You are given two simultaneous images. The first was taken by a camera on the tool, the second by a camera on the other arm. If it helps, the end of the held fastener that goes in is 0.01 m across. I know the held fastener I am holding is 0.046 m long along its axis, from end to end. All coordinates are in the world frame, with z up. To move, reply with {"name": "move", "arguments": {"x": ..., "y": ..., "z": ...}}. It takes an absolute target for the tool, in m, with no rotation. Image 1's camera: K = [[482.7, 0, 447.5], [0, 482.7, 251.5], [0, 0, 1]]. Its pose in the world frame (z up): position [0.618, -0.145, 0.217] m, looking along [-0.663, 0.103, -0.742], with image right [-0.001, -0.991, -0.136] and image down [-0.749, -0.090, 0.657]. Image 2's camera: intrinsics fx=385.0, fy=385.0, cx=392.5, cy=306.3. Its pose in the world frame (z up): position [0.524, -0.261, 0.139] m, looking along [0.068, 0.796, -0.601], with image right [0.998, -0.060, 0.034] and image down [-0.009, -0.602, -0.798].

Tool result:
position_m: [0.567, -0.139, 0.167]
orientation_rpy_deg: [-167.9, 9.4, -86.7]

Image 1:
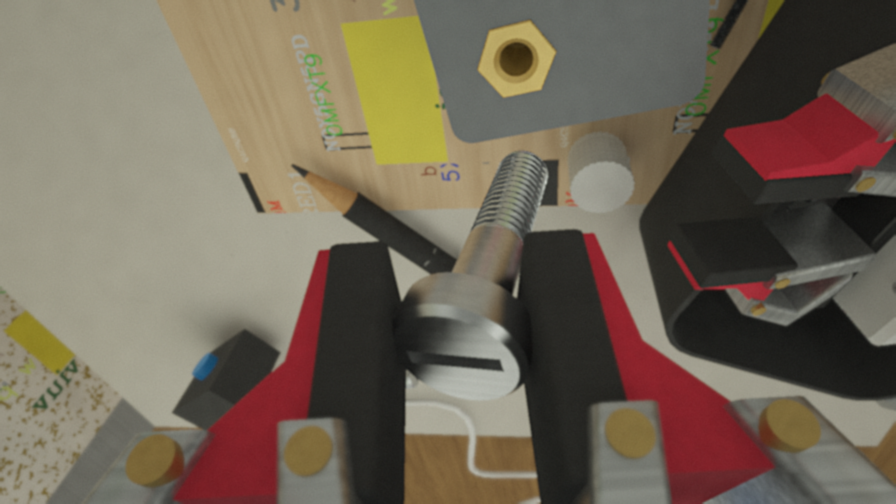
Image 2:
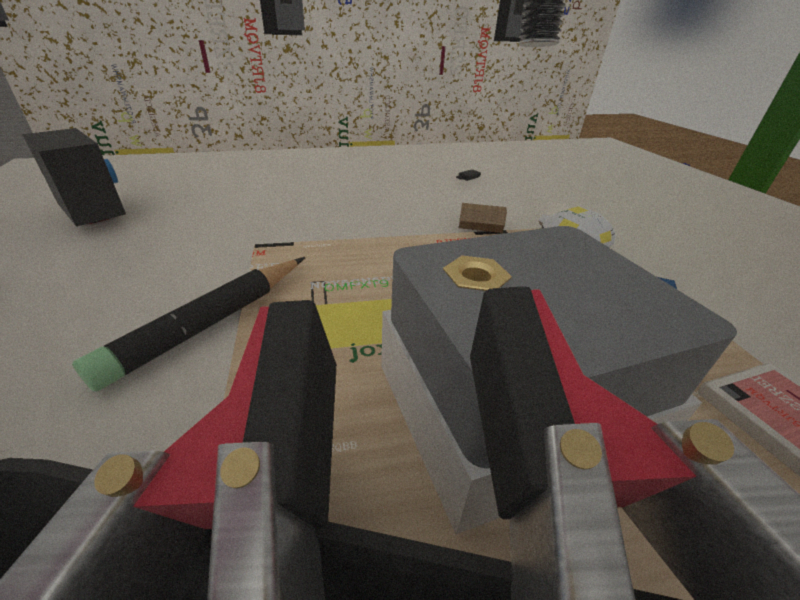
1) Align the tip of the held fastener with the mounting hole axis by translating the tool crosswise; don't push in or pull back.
{"name": "move", "arguments": {"x": 0.564, "y": -0.136, "z": 0.167}}

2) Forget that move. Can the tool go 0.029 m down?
{"name": "move", "arguments": {"x": 0.567, "y": -0.139, "z": 0.138}}

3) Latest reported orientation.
[-167.9, 9.4, -86.7]
